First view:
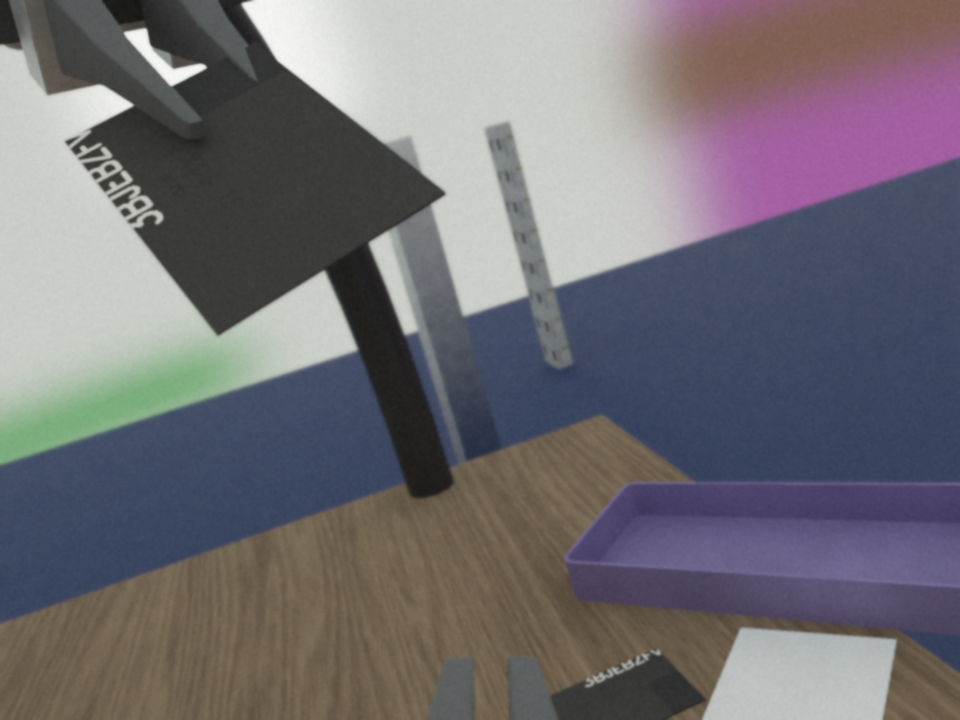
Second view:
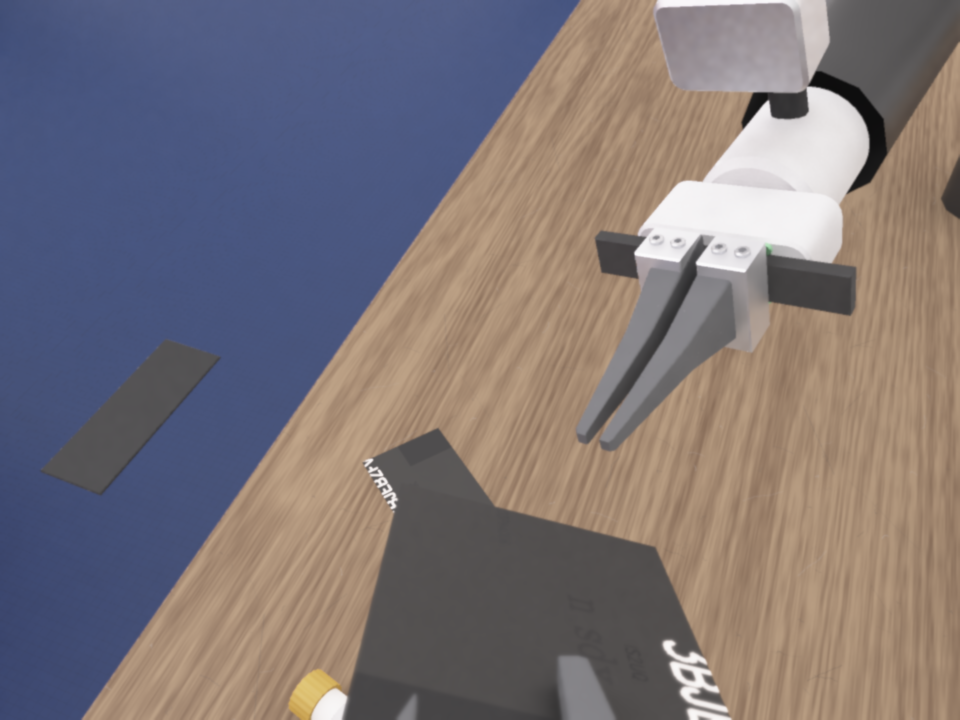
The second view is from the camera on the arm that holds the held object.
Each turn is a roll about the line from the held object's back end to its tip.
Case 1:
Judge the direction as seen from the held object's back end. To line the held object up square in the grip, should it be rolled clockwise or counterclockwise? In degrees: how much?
Counterclockwise, 16°
